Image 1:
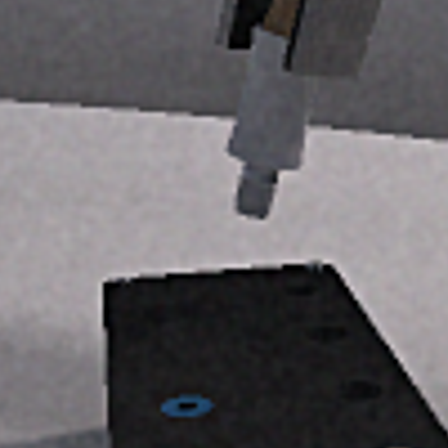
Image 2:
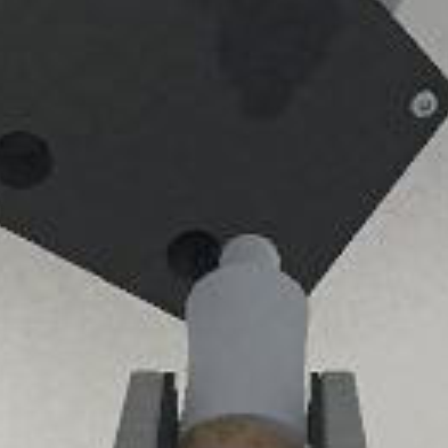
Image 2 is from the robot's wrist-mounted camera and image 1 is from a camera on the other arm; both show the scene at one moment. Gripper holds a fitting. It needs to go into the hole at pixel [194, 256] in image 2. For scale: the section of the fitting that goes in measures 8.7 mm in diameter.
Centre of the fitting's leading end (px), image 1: (251, 212)
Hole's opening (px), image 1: (301, 289)
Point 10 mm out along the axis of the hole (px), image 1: (300, 250)
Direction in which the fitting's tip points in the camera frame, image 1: [-0.25, 0.88, 0.39]
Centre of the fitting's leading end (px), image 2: (249, 256)
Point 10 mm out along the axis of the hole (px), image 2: (203, 284)
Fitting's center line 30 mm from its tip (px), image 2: (245, 390)
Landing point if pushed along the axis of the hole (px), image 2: (227, 197)
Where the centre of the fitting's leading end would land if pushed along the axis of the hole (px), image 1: (254, 295)
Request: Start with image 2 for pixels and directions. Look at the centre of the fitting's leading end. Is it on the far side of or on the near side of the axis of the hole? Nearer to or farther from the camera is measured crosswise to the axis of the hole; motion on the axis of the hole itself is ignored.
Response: Near side
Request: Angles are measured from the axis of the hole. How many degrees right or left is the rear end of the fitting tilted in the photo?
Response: 14° left.
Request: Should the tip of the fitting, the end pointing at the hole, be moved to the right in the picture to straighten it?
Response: No
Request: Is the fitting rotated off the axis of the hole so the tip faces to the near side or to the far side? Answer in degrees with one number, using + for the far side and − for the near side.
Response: -5
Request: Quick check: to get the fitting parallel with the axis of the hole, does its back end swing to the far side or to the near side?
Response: Near side
